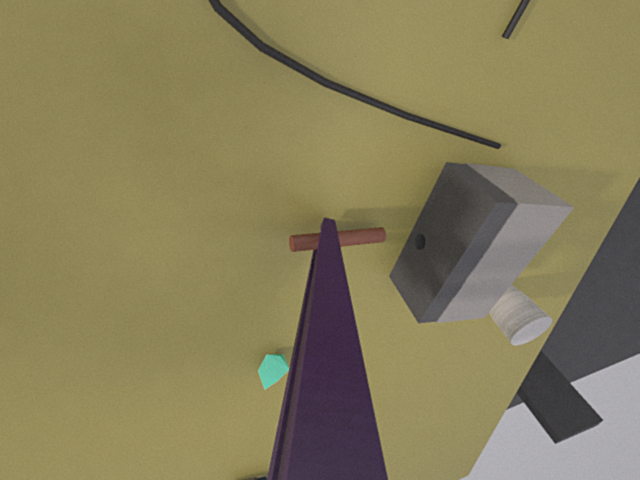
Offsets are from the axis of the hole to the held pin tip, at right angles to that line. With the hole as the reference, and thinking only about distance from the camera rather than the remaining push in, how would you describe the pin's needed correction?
Further from the camera
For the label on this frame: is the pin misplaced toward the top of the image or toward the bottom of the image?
Top
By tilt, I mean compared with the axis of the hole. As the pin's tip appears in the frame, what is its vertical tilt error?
Tip tilted up
